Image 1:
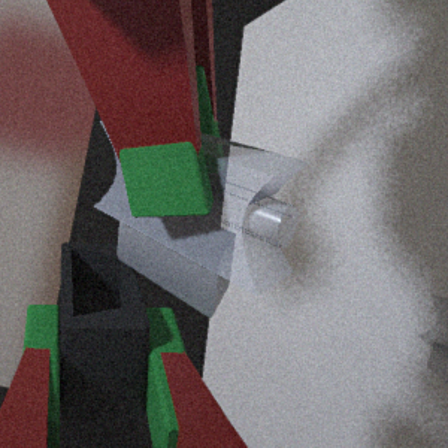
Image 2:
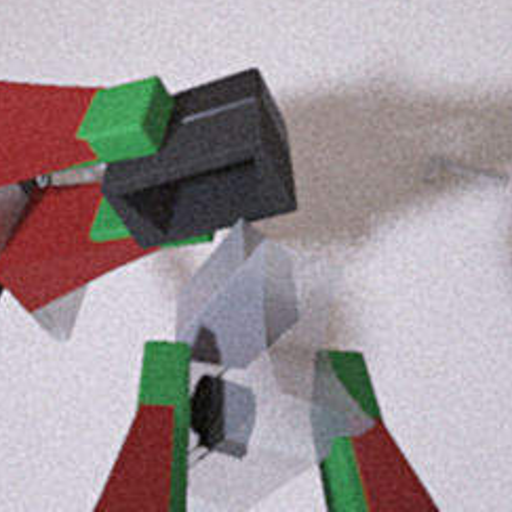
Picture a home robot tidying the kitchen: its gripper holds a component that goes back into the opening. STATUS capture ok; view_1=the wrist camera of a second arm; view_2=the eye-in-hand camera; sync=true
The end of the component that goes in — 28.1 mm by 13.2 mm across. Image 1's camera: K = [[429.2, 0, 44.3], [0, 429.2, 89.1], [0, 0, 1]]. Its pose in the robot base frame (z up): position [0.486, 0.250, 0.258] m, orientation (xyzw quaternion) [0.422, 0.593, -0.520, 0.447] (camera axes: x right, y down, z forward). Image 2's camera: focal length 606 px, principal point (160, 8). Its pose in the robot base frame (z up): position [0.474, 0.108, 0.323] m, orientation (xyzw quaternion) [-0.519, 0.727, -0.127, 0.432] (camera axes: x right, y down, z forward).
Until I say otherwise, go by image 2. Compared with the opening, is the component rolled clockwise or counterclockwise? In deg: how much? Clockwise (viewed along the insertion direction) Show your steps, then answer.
Across its leading end, its midline runs from (209, 255) to (263, 275)
Matched to the opening, that would run from (224, 247) to (248, 283)
So it's rolled about 39° counterclockwise
=> counterclockwise, 39°

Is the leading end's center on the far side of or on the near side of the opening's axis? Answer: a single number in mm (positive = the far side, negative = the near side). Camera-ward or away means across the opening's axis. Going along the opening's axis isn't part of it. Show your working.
Image 2: leading end at (236, 265), opening at (197, 200)
Image 1: leading end at (176, 277), opening at (99, 278)
Let g be the gap along the axis, d the offset away from image 2's camera, and s the offset to the right in image 2
s ≈ 7.7 mm
In image 2 it looks 12.0 mm out along the axis: 0.74 g + 0.68 d - 0.03 s = 12.0
In image 1 it looks 19.0 mm across the axis (right is positive): 0.95 d + 0.31 s = 19.0
Solving: g = 0.5 mm, d = 17.5 mm
=> 17.5

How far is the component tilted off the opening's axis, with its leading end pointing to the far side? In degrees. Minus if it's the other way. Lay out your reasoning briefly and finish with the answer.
Leading end at (236, 265)
30 mm back along its center line: (243, 430)
If it were straight, that would be at (239, 426)
The difference has a component of 3.7 px to the far side
At about 3.25 px/mm, that's 3.7 / 3.25 = 1.1 mm
Its tail end leans asin(1.1 / 30) = 2° that way, so its leading end points to the near side
=> -2

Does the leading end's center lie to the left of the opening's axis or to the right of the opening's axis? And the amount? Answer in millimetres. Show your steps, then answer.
Leading end at (236, 265), opening at (197, 200)
Gap along the axis ≈ 0.6 mm
Pushed straight in, it lands at (236, 263)
Its miss has a component of 39.2 px right
Scale that way ≈ 5.09 px/mm
Offset = 39.2 / 5.09 = 7.7 mm
=> right, 7.7 mm
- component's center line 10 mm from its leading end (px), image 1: (180, 240)
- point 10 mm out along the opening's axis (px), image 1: (99, 240)
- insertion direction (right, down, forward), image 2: [0.09, -0.50, 0.86]
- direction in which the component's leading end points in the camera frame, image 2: [0.07, -0.53, 0.85]
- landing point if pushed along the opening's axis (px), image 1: (176, 279)
